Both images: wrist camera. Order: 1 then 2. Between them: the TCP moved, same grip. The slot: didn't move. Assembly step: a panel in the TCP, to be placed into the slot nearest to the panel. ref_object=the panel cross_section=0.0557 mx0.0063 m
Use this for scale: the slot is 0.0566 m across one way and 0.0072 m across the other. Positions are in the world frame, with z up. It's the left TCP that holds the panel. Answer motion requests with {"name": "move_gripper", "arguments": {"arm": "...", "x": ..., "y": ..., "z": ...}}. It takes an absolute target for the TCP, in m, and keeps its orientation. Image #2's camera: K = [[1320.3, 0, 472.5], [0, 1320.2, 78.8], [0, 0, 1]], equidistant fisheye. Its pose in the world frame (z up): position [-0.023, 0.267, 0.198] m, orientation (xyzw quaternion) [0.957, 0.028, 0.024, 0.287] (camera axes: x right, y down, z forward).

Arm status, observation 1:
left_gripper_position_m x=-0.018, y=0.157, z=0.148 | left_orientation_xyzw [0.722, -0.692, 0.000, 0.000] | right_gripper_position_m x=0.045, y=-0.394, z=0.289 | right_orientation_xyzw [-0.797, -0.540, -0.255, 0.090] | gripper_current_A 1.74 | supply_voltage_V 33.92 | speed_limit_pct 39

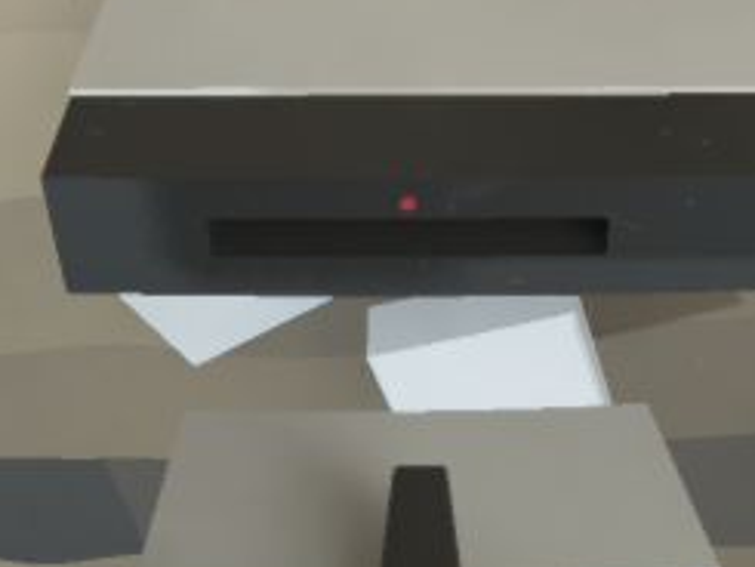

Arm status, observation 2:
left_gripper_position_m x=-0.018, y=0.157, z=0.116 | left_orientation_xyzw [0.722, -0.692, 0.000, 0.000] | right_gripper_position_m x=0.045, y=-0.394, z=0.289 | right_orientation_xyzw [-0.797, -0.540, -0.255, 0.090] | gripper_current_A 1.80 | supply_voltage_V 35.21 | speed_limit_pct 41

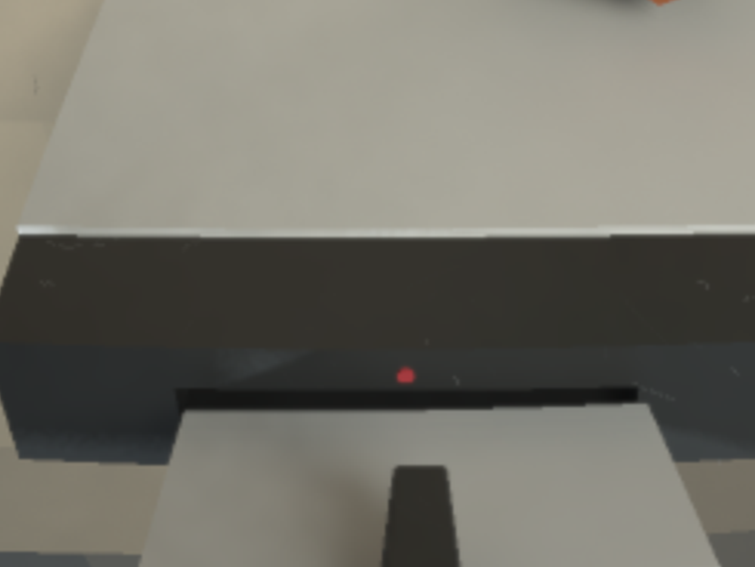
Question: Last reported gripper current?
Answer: 1.80 A

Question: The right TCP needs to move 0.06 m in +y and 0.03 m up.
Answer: {"name": "move_gripper", "arguments": {"arm": "right", "x": 0.045, "y": -0.334, "z": 0.319}}
